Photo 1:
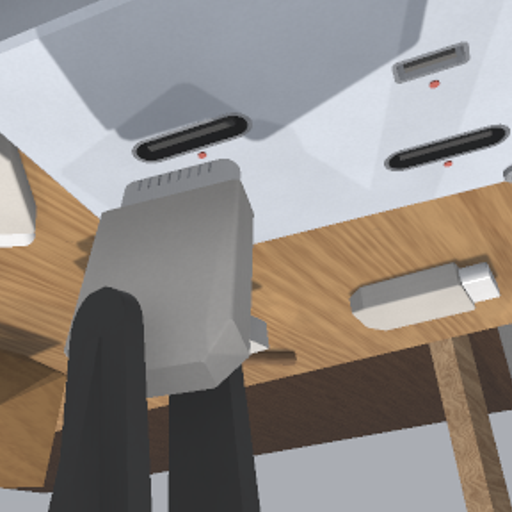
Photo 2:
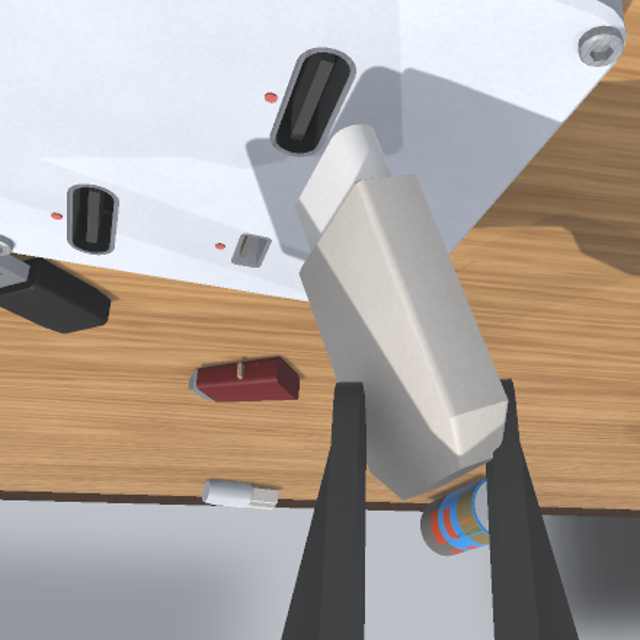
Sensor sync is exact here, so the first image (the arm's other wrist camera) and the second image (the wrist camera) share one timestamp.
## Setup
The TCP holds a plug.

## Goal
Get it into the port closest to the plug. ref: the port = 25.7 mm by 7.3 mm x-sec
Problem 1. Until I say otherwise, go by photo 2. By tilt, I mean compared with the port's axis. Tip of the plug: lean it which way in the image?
Right
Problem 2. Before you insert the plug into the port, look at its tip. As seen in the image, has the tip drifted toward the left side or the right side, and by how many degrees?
The left side, 21 degrees
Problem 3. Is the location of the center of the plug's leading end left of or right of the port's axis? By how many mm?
4 mm right
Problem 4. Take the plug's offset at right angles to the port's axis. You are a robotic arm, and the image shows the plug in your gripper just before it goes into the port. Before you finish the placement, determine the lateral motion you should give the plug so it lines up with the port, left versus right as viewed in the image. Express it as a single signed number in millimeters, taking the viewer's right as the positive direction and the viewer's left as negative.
-4 mm
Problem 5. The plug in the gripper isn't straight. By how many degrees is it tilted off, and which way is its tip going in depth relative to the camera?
6°, tip toward the camera
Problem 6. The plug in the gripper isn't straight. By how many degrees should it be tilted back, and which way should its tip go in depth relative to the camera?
6°, tip away from the camera
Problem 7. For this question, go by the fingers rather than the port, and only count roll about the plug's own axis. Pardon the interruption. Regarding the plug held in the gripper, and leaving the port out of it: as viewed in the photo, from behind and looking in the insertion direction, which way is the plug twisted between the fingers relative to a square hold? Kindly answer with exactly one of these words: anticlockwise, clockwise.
clockwise
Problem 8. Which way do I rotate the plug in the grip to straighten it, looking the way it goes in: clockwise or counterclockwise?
counterclockwise
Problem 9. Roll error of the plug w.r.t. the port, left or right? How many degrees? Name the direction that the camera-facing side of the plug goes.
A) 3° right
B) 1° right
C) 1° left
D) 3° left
A
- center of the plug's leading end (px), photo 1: [181, 182]
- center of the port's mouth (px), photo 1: [190, 139]
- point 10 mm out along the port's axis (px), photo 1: [193, 178]
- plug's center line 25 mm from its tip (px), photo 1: [168, 267]
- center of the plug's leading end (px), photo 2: [331, 171]
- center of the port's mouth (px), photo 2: [310, 107]
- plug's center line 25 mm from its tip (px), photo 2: [386, 315]
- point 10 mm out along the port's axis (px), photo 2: [307, 157]
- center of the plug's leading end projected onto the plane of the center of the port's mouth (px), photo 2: [334, 106]
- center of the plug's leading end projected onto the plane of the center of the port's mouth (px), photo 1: [177, 132]
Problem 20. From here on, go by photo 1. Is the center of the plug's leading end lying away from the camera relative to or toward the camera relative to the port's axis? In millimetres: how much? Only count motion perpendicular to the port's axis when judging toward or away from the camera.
3 mm toward
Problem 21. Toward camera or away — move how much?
3 mm away from the camera.
